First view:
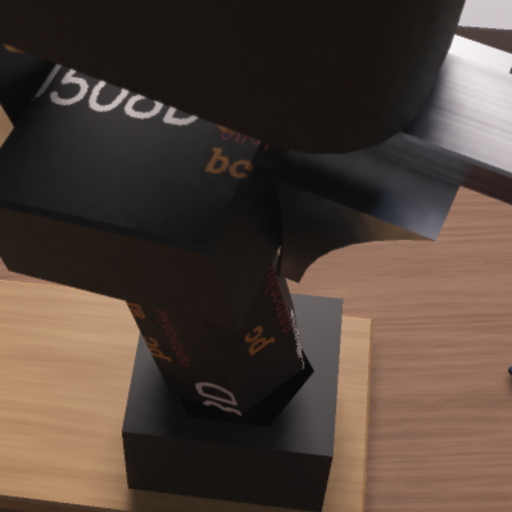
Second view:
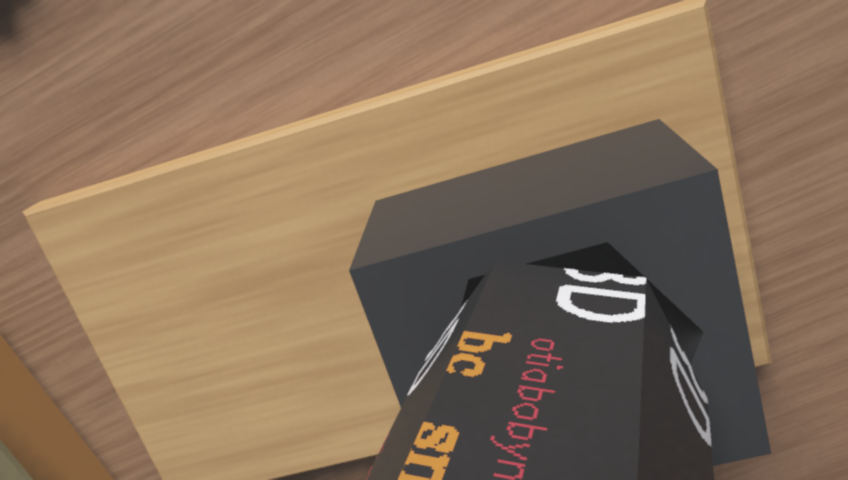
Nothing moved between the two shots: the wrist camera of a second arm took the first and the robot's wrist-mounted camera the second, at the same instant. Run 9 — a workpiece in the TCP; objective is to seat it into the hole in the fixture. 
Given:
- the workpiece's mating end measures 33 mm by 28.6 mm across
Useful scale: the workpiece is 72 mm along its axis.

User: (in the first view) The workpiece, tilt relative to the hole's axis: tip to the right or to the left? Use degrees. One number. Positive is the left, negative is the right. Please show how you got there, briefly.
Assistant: Tip at (232, 348)
50 mm back along its center line: (175, 199)
If it were straight, that would be at (239, 200)
The difference has a component of 64.8 px to the left
At about 5.57 px/mm, that's 64.8 / 5.57 = 11.6 mm
Its tail end leans asin(11.6 / 50) = 13° that way, so its tip points to the right
Answer: -13
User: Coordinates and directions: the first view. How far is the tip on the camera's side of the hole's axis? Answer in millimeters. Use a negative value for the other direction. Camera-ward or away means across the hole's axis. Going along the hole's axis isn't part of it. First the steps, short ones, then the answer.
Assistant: The first view: tip at (232, 348), hole at (236, 362)
The second view: tip at (560, 376), hole at (566, 365)
Let g be the gap along the axis, d the offset away from the first view's camera, and s the offset to the right in the first view
s ≈ -0.9 mm
In the first view it looks 2.9 mm out along the axis: 0.52 g + 0.86 d = 2.9
In the second view it looks 1.1 mm out along the axis: 0.51 g - 0.85 d - 0.09 s = 1.1
Solving: g = 3.8 mm, d = 1.1 mm
Answer: -1.1
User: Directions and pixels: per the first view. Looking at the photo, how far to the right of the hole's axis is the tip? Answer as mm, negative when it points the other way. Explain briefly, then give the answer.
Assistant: Tip at (232, 348), hole at (236, 362)
Gap along the axis ≈ 3.8 mm
Pushed straight in, it lands at (232, 358)
Its miss has a component of 4.2 px to the left
Scale that way ≈ 4.65 px/mm
Offset = 4.2 / 4.65 = 0.9 mm
Answer: -0.9
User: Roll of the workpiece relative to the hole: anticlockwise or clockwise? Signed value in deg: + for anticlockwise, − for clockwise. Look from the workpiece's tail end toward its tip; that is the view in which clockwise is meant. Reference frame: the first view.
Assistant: -18
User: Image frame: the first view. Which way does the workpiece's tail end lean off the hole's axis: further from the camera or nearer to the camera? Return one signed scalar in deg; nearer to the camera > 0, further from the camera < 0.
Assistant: -1
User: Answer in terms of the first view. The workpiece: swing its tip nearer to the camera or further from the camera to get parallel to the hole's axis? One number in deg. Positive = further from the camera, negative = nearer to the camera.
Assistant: 1
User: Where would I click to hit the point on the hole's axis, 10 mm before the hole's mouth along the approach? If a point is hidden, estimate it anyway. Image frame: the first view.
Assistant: (237, 337)
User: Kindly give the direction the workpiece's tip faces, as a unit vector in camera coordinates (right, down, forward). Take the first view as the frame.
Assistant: [0.26, 0.60, 0.76]
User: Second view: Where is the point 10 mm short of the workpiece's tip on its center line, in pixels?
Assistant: (549, 428)
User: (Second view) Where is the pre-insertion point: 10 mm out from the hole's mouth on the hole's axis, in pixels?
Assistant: (577, 410)
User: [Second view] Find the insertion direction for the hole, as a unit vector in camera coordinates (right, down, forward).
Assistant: [0.06, -0.35, 0.93]
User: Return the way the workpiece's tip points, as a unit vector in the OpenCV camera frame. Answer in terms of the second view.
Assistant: [0.28, -0.41, 0.87]
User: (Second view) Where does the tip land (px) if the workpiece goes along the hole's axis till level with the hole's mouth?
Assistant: (557, 359)
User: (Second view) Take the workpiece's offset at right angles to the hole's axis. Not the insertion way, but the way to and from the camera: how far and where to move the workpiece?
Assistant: 1.0 mm farther from the camera
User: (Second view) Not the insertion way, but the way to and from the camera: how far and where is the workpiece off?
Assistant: 1.0 mm too close to the camera
